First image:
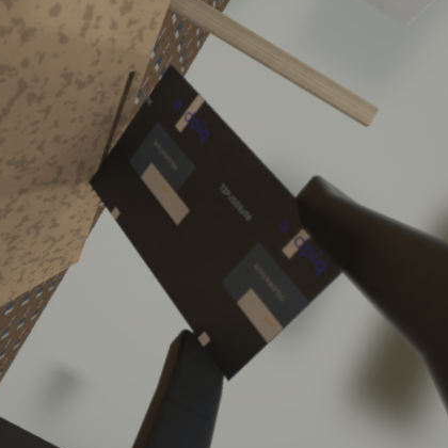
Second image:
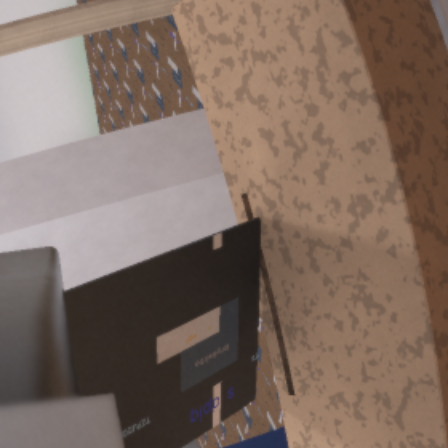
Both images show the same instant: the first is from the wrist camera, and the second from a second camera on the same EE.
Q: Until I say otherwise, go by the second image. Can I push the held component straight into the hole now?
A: Not yet. Swing the held component's back end 4° toward the top of the picture and 10° to the far side, pivoting on its leading end. Twist it 20° counterclockwise, as seen from its back end. Move the held component 2.9 mm toward the top of the picture and 6.2 mm to the near side. Then push it straight in.
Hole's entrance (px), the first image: (110, 137)
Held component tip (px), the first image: (128, 126)
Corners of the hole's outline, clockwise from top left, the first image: (129, 72), (135, 70), (96, 188), (90, 191)
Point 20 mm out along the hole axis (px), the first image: (149, 175)
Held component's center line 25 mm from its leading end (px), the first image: (167, 175)
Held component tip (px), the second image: (258, 313)
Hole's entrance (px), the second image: (270, 296)
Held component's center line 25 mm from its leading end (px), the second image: (198, 346)
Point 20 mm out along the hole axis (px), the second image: (212, 319)
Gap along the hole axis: 1.2 mm
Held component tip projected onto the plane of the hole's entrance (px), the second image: (261, 312)
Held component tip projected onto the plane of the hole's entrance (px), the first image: (125, 124)
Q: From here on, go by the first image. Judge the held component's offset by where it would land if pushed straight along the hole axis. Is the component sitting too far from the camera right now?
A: Yes
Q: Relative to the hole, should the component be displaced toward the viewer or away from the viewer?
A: Toward the viewer
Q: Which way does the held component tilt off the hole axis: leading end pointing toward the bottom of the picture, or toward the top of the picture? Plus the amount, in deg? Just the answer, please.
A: 6° up
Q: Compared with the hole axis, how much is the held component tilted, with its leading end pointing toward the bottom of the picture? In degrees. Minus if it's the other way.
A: -6
